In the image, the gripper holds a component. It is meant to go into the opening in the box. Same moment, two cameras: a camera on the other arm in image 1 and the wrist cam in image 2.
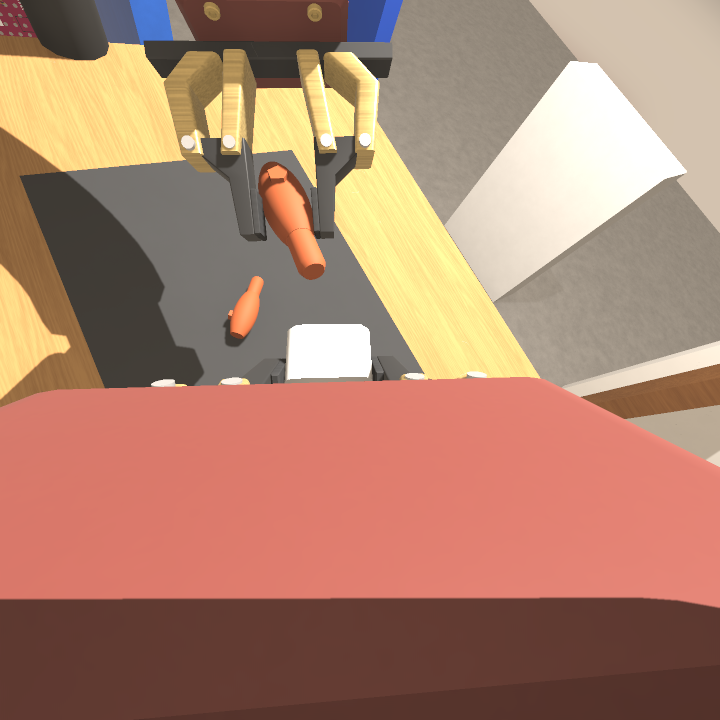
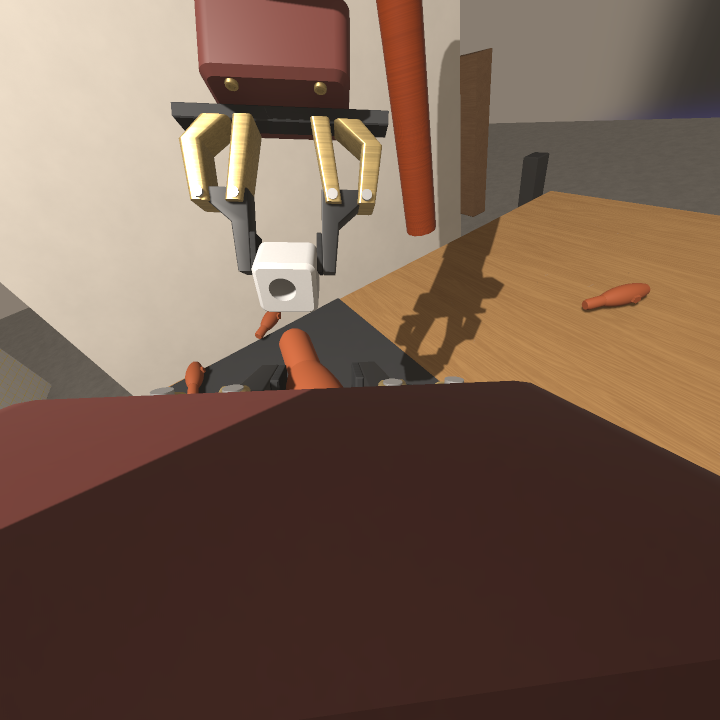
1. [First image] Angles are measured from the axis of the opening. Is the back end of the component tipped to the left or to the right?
left
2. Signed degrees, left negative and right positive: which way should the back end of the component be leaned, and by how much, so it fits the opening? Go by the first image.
+19°
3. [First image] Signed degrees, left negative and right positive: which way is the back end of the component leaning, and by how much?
-19°
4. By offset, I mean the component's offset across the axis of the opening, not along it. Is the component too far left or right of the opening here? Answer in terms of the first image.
left
